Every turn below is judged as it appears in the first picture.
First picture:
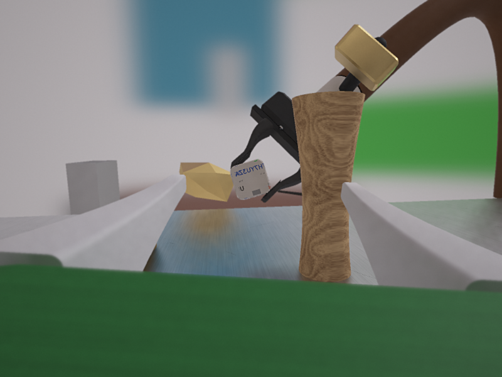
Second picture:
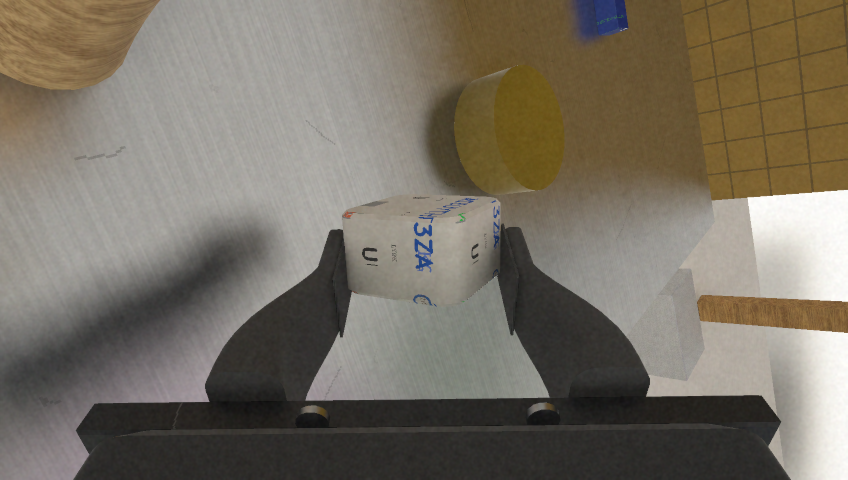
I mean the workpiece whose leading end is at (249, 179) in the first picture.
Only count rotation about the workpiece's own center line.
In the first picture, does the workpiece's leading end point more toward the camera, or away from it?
toward

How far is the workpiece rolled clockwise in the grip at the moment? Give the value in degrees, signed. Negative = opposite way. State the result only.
28
